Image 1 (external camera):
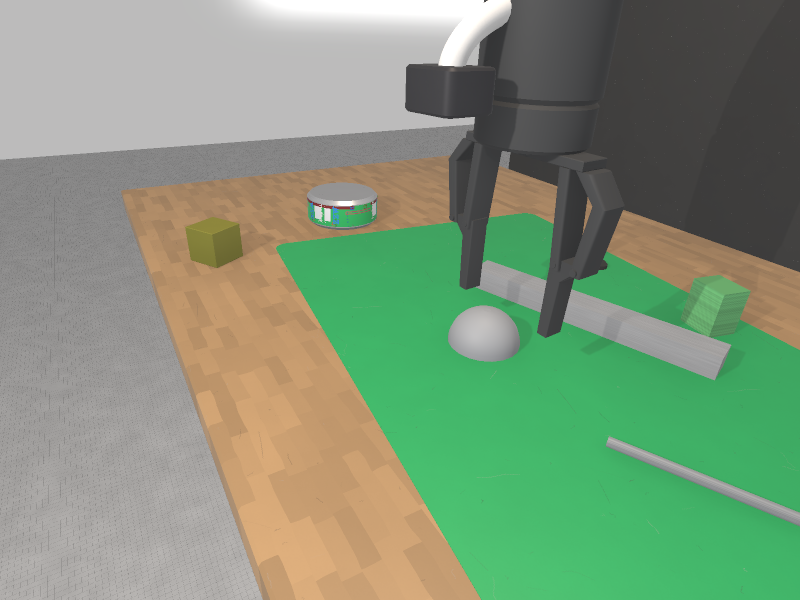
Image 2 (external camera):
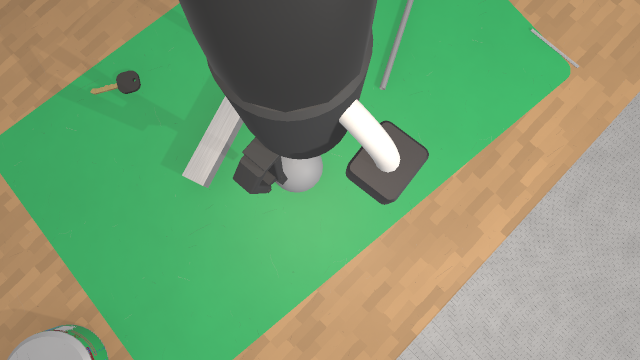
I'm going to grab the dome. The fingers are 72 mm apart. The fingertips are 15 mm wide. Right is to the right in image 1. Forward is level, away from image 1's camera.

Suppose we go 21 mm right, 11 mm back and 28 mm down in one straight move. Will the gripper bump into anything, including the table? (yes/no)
yes
